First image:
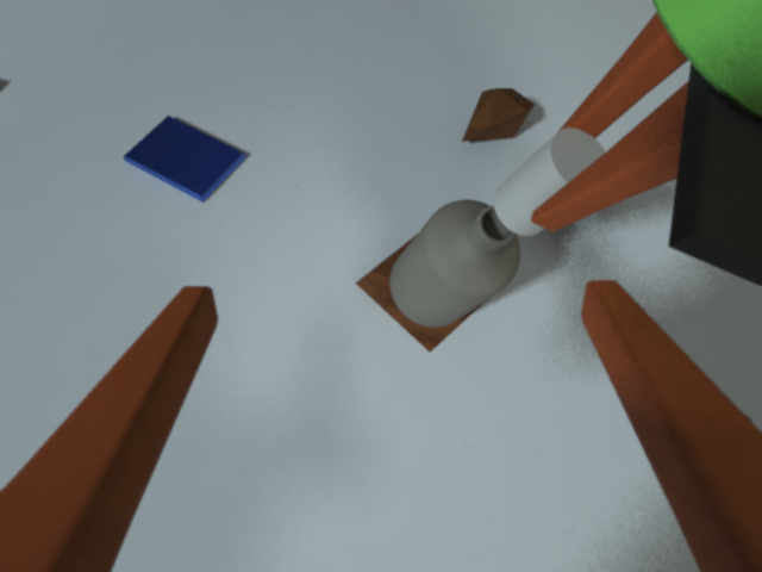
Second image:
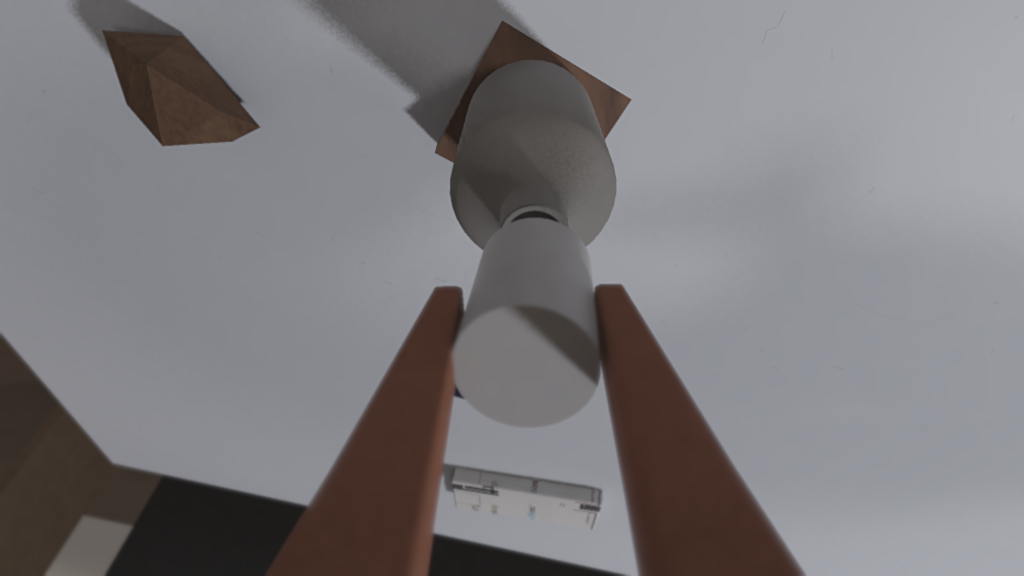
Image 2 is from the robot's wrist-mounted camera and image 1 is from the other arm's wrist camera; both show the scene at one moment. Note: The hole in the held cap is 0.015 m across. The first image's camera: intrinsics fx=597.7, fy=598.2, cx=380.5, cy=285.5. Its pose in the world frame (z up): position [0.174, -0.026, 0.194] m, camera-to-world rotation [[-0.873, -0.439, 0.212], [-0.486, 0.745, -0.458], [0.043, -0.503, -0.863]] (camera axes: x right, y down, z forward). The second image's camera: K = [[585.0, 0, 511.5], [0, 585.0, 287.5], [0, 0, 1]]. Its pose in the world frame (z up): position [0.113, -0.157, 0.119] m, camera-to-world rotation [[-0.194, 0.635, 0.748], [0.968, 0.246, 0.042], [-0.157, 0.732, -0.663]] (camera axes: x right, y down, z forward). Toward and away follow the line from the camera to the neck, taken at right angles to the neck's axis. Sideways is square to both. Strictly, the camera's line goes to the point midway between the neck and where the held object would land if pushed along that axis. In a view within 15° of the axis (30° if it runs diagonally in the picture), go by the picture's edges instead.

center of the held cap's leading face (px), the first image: (520, 207)
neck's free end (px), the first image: (497, 224)
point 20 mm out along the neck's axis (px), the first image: (525, 198)
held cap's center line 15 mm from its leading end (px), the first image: (548, 185)
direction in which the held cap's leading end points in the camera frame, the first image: [-0.34, 0.32, 0.88]
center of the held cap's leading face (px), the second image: (535, 269)
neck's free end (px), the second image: (534, 236)
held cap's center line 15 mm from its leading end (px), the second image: (531, 313)
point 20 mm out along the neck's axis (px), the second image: (536, 293)
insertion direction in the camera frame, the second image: [0.01, -0.54, 0.84]
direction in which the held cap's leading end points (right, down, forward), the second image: [0.08, -0.47, 0.88]
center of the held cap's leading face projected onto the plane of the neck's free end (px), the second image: (534, 231)
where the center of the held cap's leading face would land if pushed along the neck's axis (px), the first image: (500, 225)
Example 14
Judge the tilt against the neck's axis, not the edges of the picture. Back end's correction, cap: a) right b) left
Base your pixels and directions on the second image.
a
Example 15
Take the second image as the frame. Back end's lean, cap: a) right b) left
b
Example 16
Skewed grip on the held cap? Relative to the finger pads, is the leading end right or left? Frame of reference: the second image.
right
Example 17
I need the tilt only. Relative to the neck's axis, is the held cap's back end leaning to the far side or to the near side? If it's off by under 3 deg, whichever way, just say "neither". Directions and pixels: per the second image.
near side
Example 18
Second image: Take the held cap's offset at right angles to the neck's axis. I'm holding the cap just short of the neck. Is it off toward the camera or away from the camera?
It's off toward the camera.
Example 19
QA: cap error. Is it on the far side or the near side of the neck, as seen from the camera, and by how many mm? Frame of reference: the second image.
Near side, 1.2 mm
